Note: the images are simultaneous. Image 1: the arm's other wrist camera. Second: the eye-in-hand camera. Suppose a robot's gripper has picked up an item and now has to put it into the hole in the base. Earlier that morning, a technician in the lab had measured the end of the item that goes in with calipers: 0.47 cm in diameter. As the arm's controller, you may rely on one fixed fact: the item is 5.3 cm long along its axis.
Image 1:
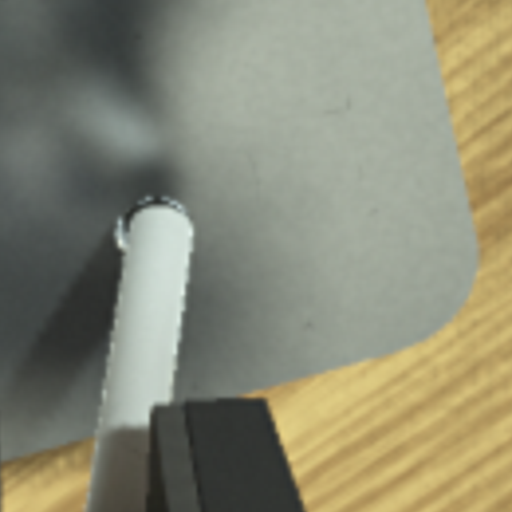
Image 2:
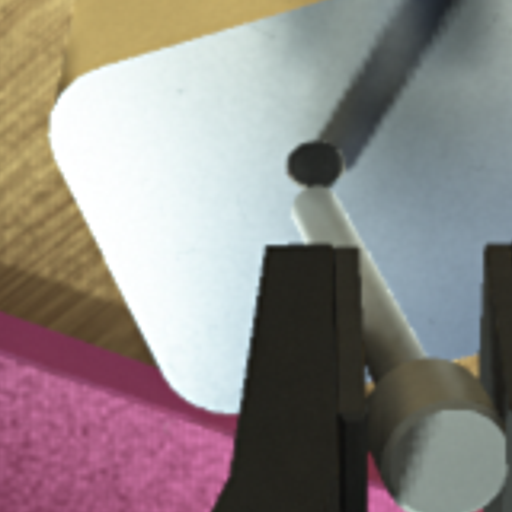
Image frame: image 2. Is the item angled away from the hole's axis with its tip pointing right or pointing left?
Left

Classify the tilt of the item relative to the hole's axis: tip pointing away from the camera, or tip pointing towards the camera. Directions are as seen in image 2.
Away

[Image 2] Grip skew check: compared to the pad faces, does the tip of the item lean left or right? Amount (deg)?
Left, 10°

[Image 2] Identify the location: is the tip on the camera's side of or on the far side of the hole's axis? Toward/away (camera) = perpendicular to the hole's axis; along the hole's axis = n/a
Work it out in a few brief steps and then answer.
Image 2: tip at (315, 209), hole at (315, 166)
Image 1: tip at (161, 229), hole at (154, 232)
Let g be the gap along the axis, d the offset away from image 2's camera, and s the offset to the right in image 2
s ≈ 0.0 mm
In image 2 it looks 4.1 mm out along the axis: 0.53 g + 0.85 d = 4.1
In image 1 it looks -0.1 mm out along the axis: 0.49 g - 0.86 d - 0.17 s = -0.1
Solving: g = 3.9 mm, d = 2.4 mm
Answer: Far side
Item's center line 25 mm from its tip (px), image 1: (124, 479)
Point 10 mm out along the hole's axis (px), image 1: (166, 298)
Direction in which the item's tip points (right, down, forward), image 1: [0.16, -0.76, 0.63]
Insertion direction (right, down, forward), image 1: [0.00, -0.60, 0.80]
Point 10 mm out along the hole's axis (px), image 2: (316, 224)
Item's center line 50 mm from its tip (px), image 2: (439, 444)
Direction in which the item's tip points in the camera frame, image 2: [-0.17, -0.41, 0.90]
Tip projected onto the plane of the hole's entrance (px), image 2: (315, 186)
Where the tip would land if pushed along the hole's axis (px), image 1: (156, 204)

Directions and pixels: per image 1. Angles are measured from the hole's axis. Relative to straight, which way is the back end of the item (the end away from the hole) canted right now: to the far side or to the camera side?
Far side
